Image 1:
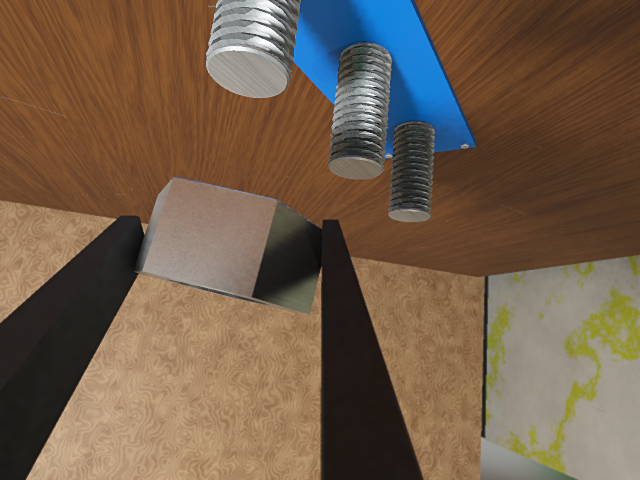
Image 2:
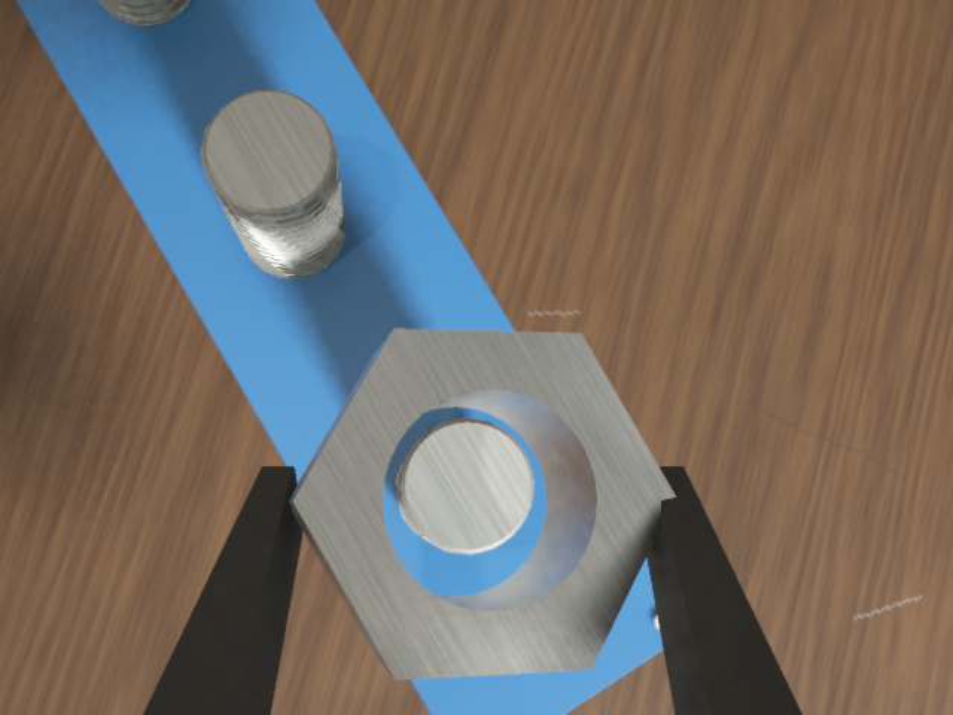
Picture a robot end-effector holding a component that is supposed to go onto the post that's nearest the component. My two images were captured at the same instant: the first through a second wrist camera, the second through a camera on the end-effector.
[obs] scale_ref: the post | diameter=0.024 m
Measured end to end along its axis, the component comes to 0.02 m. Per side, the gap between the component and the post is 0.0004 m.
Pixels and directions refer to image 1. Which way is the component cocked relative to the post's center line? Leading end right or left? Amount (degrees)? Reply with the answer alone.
Right, 7 degrees

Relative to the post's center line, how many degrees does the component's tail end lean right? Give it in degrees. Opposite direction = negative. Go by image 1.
-7

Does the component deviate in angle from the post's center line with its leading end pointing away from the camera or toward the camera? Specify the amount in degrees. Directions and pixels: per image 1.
Toward, 2 degrees

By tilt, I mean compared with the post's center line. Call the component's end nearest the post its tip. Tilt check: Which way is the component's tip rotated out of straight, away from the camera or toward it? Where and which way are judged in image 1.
The tip is rotated 2° toward the camera.

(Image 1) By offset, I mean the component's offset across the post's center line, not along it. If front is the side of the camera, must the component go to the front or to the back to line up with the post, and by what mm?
To the back, 3.8 mm.

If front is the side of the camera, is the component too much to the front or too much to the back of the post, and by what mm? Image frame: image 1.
Too much to the front, 3.8 mm.

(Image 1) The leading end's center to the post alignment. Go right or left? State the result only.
Left

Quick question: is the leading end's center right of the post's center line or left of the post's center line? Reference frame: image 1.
Right
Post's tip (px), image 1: [247, 76]
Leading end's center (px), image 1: [242, 213]
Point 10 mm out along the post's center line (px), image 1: [242, 108]
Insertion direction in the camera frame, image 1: [0.11, -0.97, 0.21]
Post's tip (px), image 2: [468, 485]
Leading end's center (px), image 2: [456, 500]
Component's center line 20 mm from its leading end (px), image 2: [491, 498]
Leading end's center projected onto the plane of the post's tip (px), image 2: [439, 501]
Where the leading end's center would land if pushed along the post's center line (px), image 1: [264, 72]
